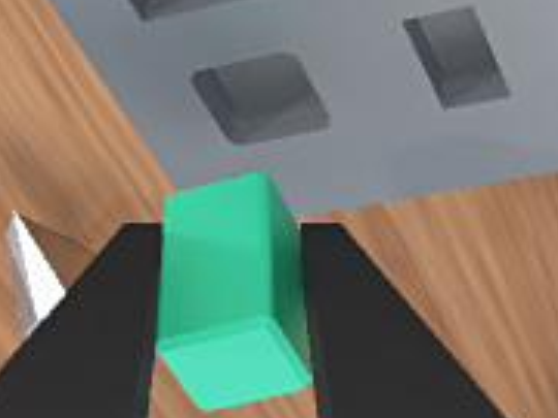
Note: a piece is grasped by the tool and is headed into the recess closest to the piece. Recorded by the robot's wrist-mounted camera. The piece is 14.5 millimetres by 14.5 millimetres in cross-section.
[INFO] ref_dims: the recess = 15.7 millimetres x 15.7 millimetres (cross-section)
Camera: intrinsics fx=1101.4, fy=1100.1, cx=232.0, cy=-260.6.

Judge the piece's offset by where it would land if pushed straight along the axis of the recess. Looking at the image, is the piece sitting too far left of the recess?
Yes
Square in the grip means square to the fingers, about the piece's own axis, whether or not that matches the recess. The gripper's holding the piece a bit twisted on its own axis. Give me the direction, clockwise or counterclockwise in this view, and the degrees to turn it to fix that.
Clockwise, 22°
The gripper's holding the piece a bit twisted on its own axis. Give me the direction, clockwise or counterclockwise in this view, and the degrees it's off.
Counterclockwise, 22°
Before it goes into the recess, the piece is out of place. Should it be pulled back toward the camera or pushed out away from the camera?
Pulled back
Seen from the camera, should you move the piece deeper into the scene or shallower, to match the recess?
Shallower
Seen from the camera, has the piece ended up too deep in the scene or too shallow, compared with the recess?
Too deep
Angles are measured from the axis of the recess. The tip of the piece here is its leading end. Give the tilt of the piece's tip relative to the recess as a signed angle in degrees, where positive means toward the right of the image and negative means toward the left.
-6°
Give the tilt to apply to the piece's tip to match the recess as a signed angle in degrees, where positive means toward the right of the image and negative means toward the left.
+6°
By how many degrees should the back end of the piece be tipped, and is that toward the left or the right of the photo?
6°, toward the left.
